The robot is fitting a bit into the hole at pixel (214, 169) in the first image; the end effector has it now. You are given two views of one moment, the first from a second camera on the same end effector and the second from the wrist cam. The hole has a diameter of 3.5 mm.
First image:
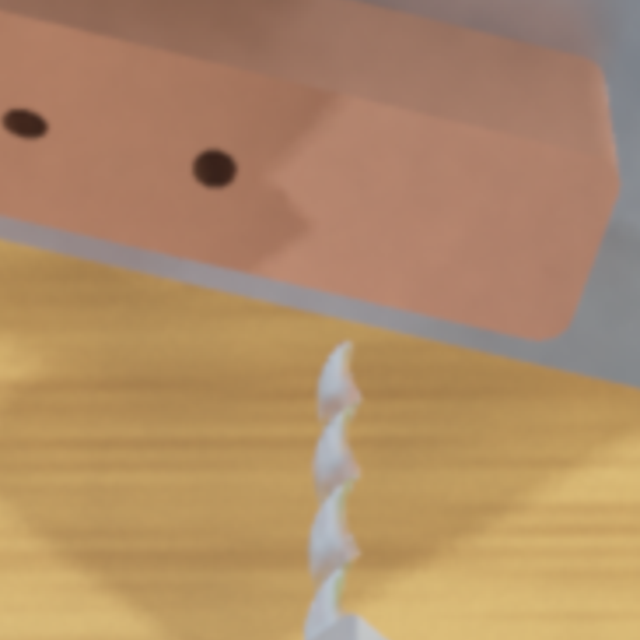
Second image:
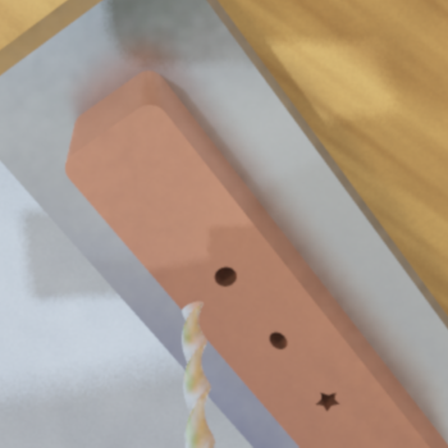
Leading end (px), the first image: x=340, y=357
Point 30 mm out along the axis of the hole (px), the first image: x=166, y=417
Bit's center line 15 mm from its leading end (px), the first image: x=335, y=500
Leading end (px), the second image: x=192, y=307
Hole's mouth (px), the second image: x=225, y=276
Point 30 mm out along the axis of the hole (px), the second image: x=253, y=424
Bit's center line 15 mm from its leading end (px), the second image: x=197, y=393
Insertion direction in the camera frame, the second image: [-0.02, -0.30, 0.95]
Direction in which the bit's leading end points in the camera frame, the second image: [0.02, -0.30, 0.95]
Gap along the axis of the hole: 19.9 mm
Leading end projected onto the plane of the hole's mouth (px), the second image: x=184, y=227
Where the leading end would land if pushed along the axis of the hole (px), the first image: x=352, y=200
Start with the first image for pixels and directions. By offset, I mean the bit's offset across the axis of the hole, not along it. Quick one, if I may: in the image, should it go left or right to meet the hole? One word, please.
left
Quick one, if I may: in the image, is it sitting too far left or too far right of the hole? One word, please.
right
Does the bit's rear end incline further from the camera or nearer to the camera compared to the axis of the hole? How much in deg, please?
1° nearer
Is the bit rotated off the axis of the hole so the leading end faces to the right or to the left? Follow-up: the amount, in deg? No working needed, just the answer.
1° left
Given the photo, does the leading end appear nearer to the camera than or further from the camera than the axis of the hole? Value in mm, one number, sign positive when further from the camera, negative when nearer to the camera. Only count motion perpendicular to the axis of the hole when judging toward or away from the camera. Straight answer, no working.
1.2
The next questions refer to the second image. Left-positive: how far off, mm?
5.2 mm
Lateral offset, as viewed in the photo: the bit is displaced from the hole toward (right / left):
Left
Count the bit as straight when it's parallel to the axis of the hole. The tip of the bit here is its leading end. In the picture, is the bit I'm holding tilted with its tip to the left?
No
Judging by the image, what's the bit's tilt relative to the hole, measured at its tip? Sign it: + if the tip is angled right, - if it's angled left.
2°
